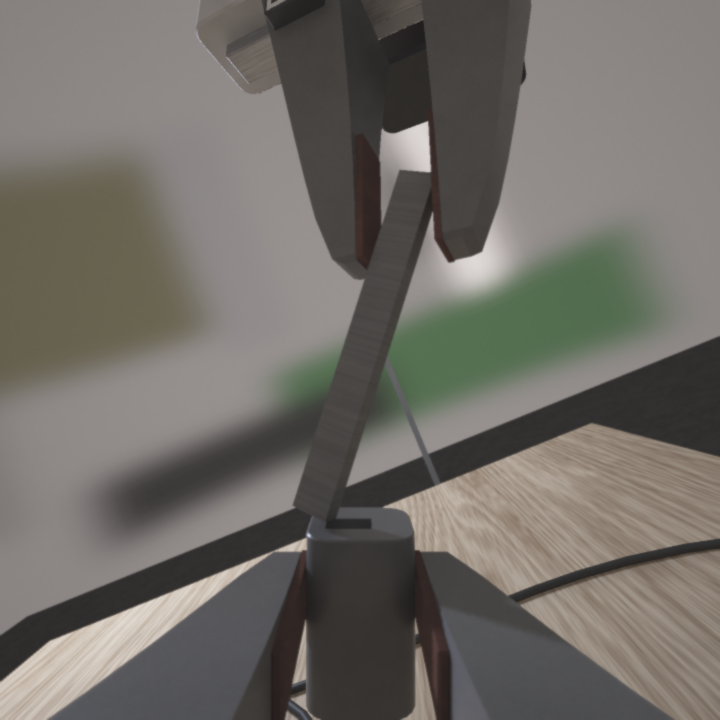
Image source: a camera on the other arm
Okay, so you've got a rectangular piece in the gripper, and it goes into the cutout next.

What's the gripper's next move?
Swing the rectangular piece's tail end 18° left, pivoting on its tip. Roll it 25° counterclockwise, as seen from its tail end. Move the rectangular piece 8.4 mm right and 3.4 mm toward the camera. Then guide it straight in.
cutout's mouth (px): (348, 523)
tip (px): (314, 511)
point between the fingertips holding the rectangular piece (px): (406, 260)
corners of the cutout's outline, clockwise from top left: (327, 518), (371, 518), (372, 528), (324, 528)
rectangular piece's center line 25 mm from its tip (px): (345, 415)
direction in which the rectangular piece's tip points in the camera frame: [-0.30, 0.95, -0.03]
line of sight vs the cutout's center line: 71°
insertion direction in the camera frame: [0.00, 1.00, -0.04]
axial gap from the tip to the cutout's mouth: 1.9 mm
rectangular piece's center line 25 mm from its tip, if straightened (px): (314, 410)
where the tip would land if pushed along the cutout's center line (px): (314, 519)
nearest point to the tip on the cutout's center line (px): (348, 515)
